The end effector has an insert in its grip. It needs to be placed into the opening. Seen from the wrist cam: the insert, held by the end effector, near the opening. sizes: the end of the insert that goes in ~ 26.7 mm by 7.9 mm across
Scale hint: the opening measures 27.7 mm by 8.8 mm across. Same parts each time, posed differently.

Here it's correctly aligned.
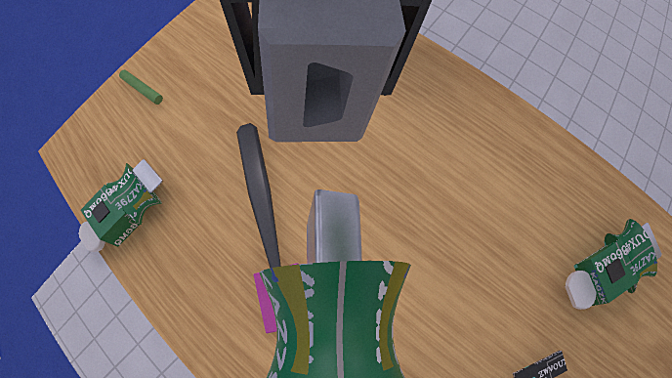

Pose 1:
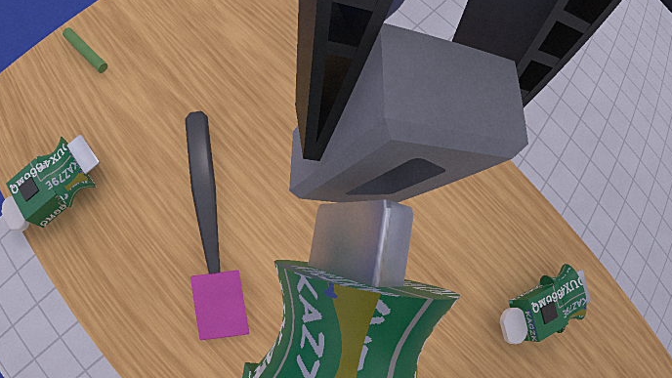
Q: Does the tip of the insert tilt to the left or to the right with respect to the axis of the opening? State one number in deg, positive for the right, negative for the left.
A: 7
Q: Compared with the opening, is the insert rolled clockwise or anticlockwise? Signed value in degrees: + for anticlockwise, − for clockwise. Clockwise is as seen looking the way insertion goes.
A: -4
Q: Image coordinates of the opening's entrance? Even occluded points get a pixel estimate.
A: (395, 181)
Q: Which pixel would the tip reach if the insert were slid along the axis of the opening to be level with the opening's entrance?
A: (366, 181)
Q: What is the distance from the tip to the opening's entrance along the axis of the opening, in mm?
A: 4

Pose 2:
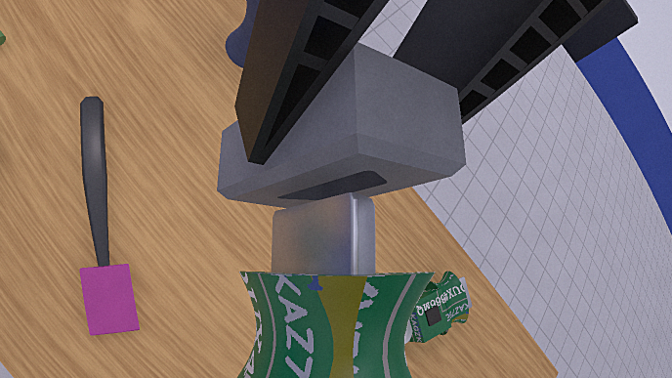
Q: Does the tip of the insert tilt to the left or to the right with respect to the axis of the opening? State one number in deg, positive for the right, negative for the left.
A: -1
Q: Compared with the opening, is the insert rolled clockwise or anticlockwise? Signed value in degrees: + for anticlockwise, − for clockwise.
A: 3
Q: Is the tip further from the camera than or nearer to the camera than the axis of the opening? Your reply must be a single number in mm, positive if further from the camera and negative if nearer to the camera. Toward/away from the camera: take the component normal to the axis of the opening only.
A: -1
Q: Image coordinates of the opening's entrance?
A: (333, 189)
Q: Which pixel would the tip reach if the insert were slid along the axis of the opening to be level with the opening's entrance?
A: (324, 187)
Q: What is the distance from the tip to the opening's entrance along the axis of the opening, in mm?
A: 3
